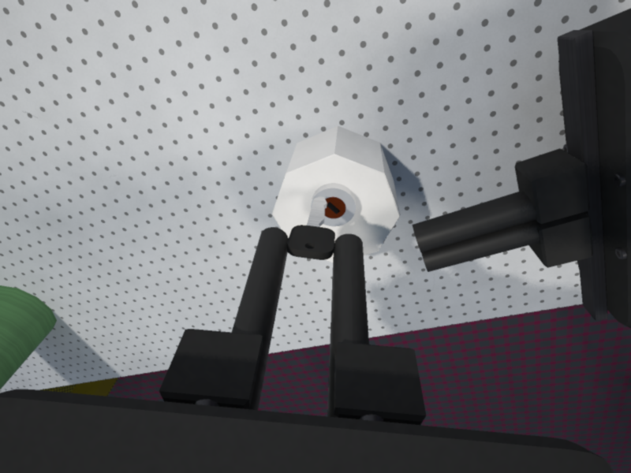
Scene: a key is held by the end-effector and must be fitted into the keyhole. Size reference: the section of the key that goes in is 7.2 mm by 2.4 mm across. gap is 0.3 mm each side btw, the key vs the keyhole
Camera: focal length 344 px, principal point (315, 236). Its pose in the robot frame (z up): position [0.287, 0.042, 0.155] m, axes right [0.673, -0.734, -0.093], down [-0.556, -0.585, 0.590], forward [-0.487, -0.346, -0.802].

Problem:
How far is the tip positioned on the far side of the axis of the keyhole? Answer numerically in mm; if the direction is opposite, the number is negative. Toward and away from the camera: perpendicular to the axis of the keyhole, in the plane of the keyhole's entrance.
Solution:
-7

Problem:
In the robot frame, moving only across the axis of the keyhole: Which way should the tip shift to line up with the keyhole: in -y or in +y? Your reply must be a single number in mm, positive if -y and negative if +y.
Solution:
9

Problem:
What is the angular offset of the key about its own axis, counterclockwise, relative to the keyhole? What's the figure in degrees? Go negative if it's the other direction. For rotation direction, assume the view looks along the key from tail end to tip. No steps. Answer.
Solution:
39

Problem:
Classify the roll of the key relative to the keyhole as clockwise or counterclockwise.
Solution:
counterclockwise

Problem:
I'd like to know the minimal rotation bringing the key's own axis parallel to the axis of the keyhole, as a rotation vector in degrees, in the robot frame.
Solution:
[3, -1, 0]

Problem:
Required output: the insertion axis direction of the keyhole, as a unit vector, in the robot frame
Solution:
[0.00, 0.00, -1.00]

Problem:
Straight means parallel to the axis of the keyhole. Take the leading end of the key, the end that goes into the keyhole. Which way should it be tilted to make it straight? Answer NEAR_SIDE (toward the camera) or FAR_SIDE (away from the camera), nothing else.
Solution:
NEAR_SIDE

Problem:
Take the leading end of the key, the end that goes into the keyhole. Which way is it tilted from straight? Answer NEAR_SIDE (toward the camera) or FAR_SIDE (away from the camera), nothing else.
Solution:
FAR_SIDE

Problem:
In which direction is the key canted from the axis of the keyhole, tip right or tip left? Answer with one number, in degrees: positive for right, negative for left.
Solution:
2

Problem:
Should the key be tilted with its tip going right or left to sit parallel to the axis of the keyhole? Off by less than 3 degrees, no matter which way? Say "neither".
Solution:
neither
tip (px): (321, 199)
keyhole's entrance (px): (333, 208)
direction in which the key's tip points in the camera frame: [0.12, -0.54, 0.83]
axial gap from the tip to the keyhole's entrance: 5 mm
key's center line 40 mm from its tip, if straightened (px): (313, 249)
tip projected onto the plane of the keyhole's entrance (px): (322, 194)
